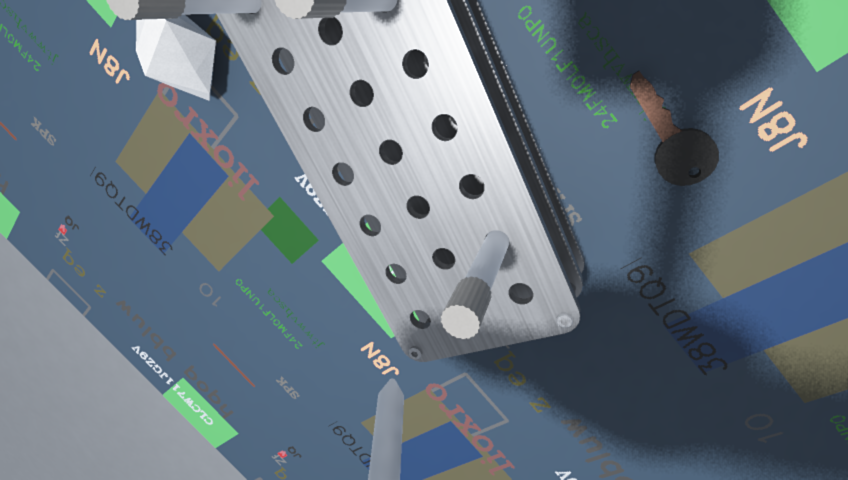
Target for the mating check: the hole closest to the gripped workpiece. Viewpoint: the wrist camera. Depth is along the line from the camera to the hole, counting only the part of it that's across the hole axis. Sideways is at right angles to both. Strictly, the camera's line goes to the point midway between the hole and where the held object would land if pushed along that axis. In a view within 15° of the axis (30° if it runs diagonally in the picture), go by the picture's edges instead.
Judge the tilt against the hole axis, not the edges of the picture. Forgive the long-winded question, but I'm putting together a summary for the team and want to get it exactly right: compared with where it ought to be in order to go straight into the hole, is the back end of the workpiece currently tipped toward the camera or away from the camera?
Toward
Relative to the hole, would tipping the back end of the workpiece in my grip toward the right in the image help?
No
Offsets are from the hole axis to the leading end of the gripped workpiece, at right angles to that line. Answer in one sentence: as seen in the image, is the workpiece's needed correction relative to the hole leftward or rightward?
Its needed correction is leftward.
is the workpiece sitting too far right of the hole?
yes
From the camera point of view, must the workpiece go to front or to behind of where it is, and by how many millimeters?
To behind, 1.6 mm
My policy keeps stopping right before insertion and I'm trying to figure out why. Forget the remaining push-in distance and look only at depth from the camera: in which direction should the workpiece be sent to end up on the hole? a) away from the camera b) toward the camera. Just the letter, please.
a
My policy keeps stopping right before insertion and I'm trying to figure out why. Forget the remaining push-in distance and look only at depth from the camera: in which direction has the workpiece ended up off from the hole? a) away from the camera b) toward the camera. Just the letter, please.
b
